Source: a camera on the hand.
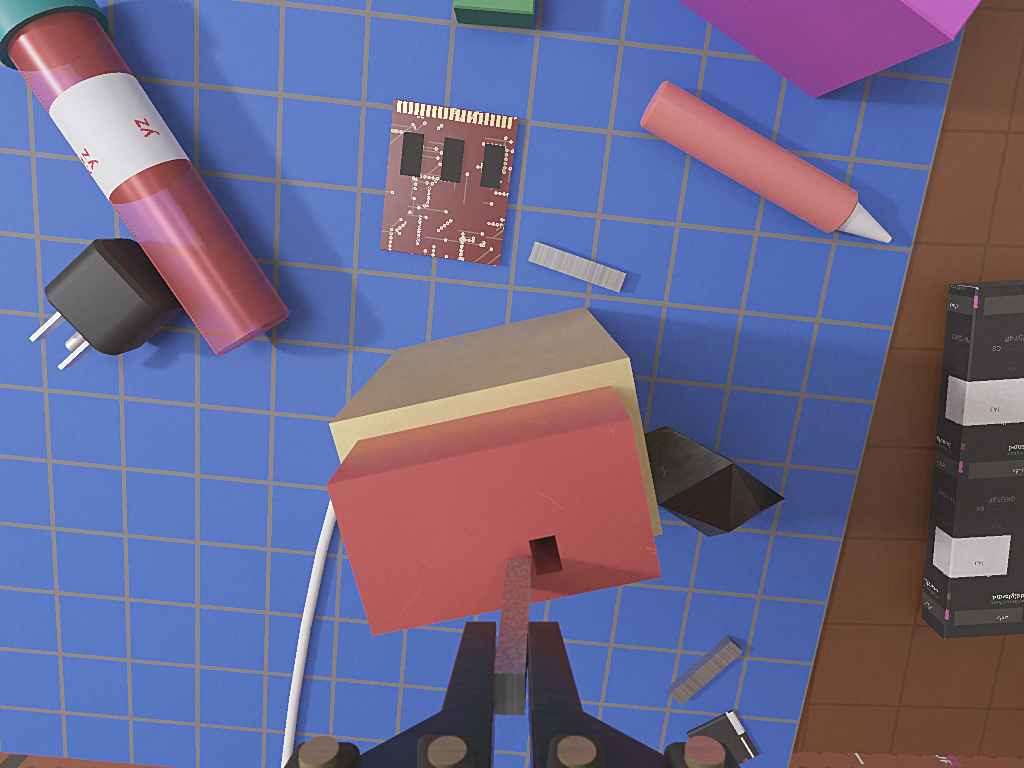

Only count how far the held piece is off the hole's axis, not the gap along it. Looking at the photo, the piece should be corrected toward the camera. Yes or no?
Yes

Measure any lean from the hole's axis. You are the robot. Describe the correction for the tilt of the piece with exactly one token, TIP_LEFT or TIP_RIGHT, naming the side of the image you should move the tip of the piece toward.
TIP_LEFT

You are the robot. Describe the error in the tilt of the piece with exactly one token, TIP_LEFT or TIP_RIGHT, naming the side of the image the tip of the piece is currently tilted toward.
TIP_RIGHT

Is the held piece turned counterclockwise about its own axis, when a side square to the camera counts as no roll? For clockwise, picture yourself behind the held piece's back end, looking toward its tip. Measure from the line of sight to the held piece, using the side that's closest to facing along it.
yes

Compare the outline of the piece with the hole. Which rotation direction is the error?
Clockwise

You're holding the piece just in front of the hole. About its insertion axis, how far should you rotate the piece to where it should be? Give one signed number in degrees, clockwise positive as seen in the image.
-13°

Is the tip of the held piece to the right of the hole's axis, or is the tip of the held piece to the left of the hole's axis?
left
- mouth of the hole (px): (545, 555)
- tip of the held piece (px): (519, 574)
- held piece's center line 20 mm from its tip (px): (514, 635)
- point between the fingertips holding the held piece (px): (512, 652)
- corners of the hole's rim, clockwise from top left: (528, 540), (554, 535), (563, 570), (536, 575)
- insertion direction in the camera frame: [0.00, -0.23, 0.97]
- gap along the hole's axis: 2.5 mm
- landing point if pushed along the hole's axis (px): (519, 568)
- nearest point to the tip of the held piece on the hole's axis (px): (546, 561)
